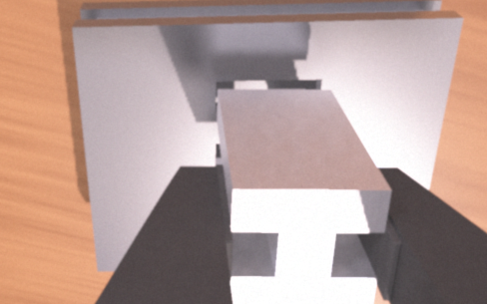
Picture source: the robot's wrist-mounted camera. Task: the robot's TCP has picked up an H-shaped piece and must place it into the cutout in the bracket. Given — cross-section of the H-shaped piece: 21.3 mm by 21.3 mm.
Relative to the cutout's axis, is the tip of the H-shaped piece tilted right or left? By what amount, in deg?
Left, 0.9 deg
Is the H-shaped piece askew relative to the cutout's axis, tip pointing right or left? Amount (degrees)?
Left, 0.9 deg
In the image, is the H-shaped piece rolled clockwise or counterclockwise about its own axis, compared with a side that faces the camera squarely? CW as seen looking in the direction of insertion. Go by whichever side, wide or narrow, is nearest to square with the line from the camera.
Clockwise
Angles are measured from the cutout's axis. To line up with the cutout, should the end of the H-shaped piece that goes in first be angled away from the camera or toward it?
toward
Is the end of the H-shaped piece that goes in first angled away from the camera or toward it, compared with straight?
away
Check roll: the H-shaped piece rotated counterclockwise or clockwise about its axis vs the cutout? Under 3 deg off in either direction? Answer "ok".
ok
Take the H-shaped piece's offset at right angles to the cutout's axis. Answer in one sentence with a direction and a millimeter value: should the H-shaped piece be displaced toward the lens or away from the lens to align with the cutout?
It should be displaced 2.7 mm away from the lens.
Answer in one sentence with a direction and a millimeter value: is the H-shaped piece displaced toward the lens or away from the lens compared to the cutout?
It is displaced 2.7 mm toward the lens.
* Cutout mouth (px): (266, 127)
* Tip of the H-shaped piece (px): (270, 140)
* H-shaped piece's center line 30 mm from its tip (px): (295, 222)
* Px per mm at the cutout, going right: 4.8
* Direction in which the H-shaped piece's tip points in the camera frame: [0.03, -0.43, 0.90]
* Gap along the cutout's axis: 10.6 mm
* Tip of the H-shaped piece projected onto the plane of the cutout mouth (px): (264, 116)
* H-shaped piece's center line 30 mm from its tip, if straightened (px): (294, 232)
